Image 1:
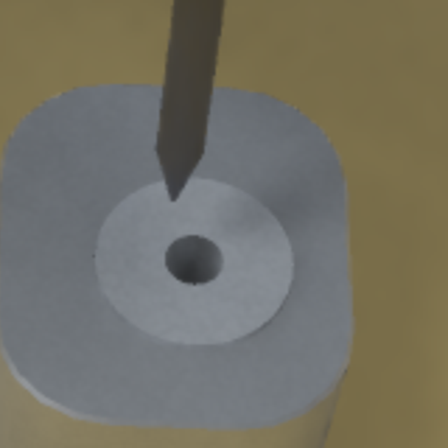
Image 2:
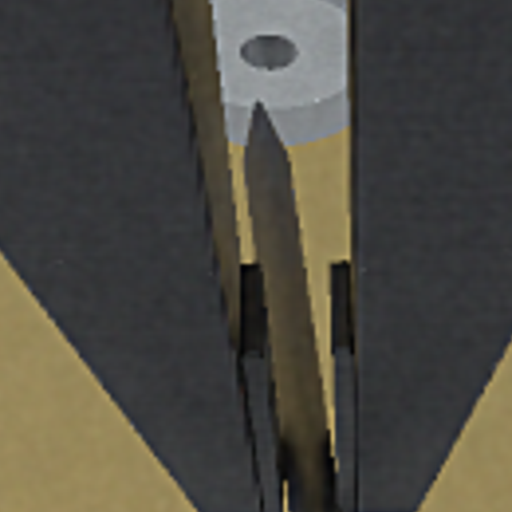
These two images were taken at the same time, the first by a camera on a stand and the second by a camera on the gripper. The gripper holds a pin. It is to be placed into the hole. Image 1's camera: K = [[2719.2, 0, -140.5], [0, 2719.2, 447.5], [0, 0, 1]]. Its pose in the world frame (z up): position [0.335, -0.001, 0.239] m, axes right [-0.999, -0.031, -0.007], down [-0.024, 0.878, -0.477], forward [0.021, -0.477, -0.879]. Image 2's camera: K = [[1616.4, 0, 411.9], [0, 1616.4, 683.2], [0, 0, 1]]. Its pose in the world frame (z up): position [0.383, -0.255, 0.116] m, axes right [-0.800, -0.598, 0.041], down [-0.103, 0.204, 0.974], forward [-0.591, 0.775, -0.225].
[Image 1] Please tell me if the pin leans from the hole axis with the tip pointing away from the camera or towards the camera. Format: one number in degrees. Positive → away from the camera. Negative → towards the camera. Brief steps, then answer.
If it were straight, the pin would be seen about 34° from end-on
It's seen about 44° from end-on
Its rear end leans 44 - 34 = 10° away from the camera, so its tip points towards the camera
=> -10

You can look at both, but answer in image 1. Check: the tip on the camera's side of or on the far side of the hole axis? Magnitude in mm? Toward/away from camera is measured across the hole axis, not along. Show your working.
Image 1: tip at (173, 199), hole at (194, 259)
Image 2: tip at (257, 103), hole at (269, 52)
Let g be the gap along the axis, d the offset away from image 1's camera, and s the offset to the right in image 1
s ≈ -2.9 mm
In image 1 it looks 5.2 mm out along the axis: 0.55 g + 0.84 d + 0.01 s = 5.2
In image 2 it looks 4.4 mm out along the axis: 0.83 g - 0.42 d + 0.38 s = 4.4
Solving: g = 7.3 mm, d = 1.4 mm
=> far side, 1.4 mm
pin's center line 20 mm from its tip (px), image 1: (194, 38)
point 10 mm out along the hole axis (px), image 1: (205, 200)
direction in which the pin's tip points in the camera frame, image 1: [0.00, 0.62, 0.78]
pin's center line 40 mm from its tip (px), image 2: (311, 485)
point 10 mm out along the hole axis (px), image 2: (271, 147)
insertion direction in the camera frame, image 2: [-0.04, -0.97, 0.22]
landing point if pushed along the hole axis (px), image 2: (256, 32)
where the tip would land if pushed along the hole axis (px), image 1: (166, 242)
